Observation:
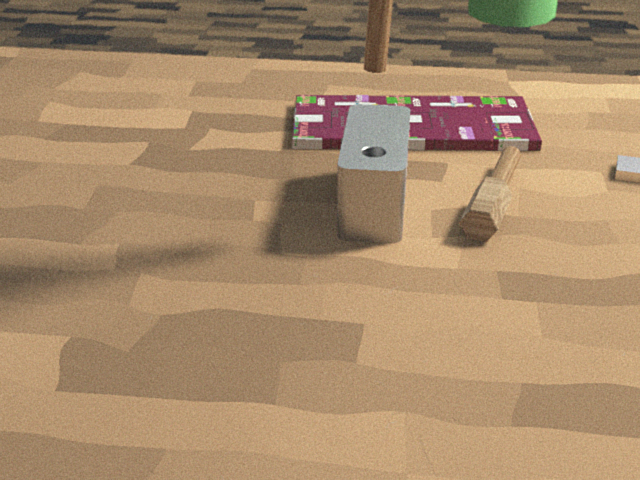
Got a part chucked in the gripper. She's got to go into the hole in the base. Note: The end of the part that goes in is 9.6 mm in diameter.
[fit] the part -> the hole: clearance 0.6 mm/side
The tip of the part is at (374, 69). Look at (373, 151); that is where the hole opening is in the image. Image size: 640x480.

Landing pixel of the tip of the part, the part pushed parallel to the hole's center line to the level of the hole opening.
(372, 151)
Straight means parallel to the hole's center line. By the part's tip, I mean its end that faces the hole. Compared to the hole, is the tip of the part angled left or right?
Left.
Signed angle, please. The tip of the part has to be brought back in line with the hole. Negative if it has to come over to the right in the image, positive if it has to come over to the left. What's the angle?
-3°
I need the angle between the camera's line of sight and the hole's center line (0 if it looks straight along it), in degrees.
64
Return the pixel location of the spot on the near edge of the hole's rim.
(373, 157)
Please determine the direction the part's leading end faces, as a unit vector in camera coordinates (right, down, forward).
[-0.06, 0.88, 0.48]
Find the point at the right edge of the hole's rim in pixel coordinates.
(385, 152)
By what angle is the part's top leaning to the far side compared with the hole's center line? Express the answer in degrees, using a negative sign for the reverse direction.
+3
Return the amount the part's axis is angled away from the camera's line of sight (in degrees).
72
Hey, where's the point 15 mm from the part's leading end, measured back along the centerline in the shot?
(377, 34)
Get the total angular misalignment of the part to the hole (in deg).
4
